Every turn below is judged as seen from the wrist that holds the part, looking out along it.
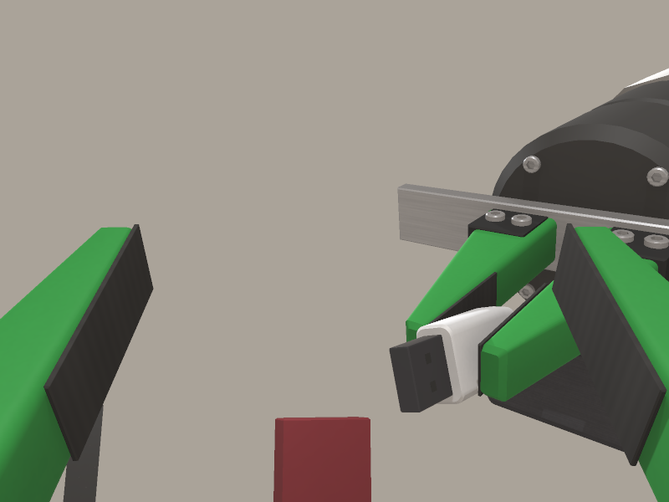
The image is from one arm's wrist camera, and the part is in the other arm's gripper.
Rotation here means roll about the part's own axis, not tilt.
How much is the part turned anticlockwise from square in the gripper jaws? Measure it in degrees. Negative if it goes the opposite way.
-20.0
